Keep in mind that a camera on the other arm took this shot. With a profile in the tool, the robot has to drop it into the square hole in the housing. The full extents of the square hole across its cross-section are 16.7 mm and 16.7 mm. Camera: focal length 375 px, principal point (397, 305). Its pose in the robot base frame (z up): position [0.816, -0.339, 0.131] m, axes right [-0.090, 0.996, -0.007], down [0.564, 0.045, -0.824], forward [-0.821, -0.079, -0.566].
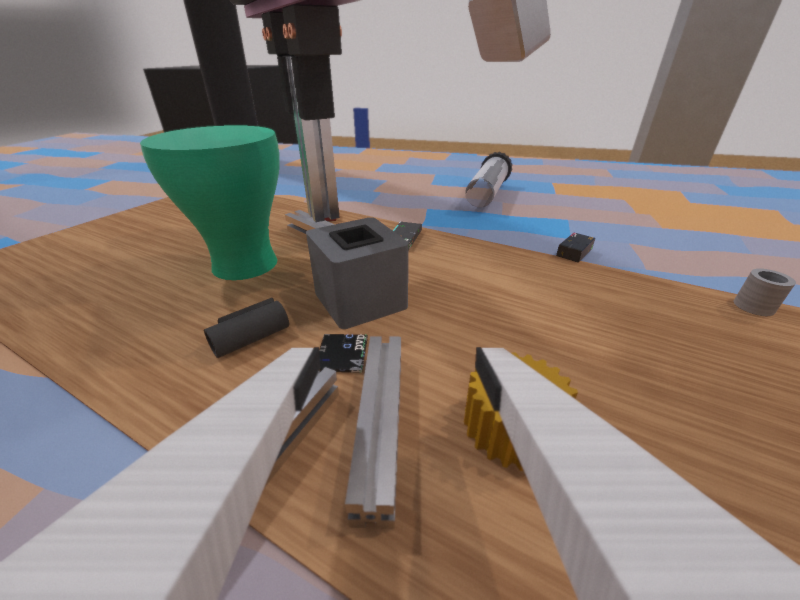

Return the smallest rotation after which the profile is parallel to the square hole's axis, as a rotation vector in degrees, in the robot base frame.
[0, 0, 0]

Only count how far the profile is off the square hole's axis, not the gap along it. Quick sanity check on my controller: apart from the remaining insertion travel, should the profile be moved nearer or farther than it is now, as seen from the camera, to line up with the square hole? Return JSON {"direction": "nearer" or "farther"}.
{"direction": "nearer"}

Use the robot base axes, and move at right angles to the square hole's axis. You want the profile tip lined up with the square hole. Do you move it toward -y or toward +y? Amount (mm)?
+y, 23.6 mm

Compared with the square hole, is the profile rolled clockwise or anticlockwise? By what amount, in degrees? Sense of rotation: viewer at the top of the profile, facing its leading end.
clockwise, 3 degrees

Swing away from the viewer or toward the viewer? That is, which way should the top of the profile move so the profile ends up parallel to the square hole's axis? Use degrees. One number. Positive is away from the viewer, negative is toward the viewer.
0

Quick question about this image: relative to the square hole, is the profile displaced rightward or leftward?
It's displaced leftward.

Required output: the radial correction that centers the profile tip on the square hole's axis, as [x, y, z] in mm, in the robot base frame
[22.1, 23.6, 0.0]

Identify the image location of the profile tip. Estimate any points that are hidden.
(323, 216)

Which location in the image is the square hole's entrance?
(355, 235)

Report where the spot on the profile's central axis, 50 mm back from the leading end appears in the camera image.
(312, 126)

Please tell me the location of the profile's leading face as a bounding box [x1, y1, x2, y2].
[308, 210, 339, 222]

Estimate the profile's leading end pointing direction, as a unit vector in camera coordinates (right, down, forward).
[0.01, 0.82, 0.57]

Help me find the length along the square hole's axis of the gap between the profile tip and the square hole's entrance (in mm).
2.0 mm

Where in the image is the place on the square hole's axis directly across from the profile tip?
(355, 231)

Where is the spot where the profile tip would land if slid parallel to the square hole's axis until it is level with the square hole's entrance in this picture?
(324, 219)
